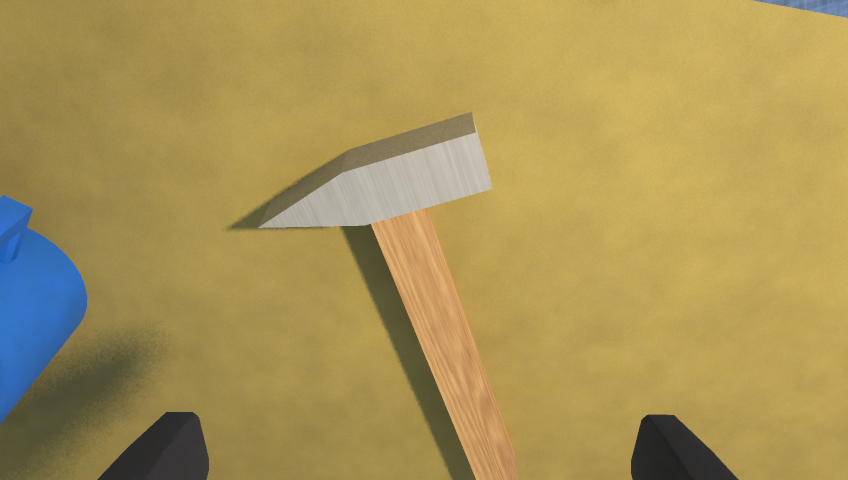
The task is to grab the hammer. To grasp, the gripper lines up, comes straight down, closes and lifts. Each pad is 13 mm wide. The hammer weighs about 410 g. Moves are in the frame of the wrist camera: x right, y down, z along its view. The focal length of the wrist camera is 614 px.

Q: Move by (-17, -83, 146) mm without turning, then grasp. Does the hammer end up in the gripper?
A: No

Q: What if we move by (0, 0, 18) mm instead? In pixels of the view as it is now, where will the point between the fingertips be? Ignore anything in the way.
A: (420, 409)
